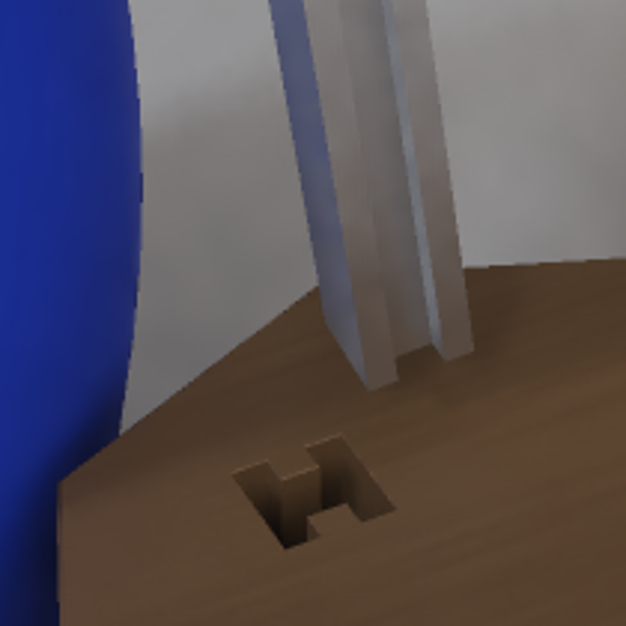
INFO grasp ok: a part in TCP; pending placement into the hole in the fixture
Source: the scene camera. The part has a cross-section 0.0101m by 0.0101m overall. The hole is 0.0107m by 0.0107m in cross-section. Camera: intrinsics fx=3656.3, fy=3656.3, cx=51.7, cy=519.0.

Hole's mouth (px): x=313, y=490
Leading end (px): x=399, y=336
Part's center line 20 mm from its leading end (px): x=372, y=166
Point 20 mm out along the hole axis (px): x=309, y=316
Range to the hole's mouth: 31.9 cm
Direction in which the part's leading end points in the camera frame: [0.18, 0.68, 0.71]

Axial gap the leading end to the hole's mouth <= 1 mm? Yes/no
No
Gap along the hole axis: 5.8 mm
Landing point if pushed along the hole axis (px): x=399, y=385

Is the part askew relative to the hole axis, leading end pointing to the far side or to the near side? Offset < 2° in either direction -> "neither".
Far side

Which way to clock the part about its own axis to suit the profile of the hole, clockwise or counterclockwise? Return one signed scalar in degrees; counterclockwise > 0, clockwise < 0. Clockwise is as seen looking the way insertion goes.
+4

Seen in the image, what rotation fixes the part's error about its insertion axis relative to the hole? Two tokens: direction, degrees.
anticlockwise 4

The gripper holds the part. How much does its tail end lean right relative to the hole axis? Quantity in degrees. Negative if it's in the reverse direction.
-6

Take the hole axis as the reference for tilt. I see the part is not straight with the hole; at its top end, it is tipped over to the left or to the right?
It is tipped to the left.

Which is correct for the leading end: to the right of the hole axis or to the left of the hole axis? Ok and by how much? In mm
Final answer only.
7.6 mm right

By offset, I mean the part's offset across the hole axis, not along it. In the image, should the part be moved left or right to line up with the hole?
Left

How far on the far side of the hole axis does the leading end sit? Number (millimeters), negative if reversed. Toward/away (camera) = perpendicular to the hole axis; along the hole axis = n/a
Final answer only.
+13.5

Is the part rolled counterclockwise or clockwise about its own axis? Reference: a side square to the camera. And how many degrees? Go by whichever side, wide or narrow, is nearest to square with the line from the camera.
17° counterclockwise
